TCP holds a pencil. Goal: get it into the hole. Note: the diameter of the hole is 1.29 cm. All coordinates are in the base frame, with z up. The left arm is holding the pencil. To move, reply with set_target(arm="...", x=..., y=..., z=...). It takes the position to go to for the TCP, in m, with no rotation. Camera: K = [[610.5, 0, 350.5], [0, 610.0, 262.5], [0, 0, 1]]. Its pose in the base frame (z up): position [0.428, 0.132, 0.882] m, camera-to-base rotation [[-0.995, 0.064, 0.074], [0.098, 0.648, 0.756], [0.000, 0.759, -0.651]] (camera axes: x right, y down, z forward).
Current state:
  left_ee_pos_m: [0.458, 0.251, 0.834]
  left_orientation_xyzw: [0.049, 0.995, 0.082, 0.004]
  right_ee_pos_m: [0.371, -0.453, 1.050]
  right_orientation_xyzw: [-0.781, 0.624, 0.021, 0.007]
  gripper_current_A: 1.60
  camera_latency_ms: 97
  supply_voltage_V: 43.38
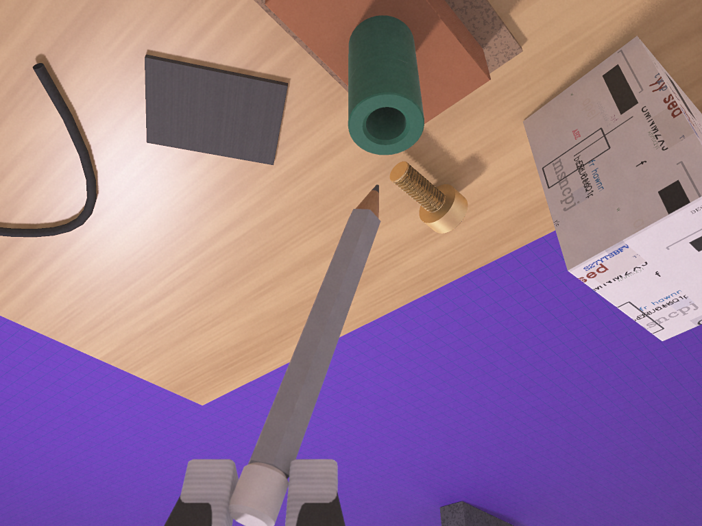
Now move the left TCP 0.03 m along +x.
set_target(arm="left", x=0.488, y=0.251, z=0.834)
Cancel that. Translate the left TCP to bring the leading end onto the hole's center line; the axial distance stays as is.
set_target(arm="left", x=0.454, y=0.250, z=0.834)
